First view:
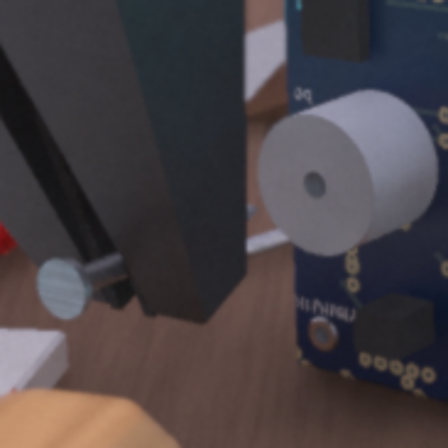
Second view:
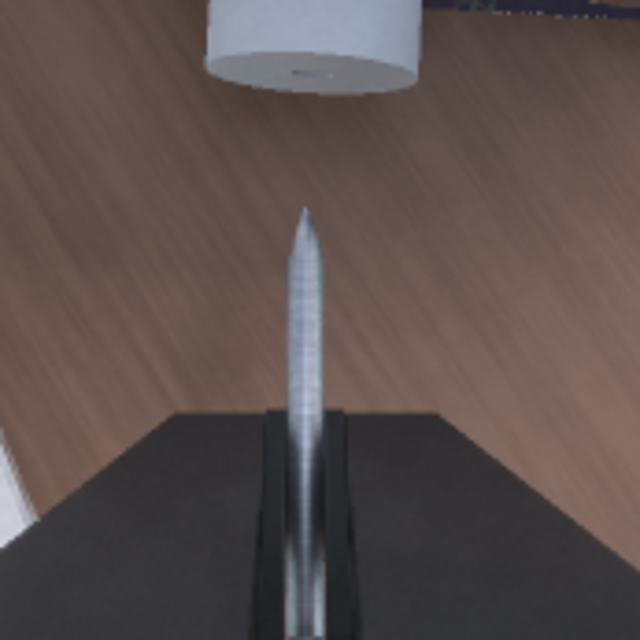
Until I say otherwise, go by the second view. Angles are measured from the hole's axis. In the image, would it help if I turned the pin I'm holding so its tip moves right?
Yes
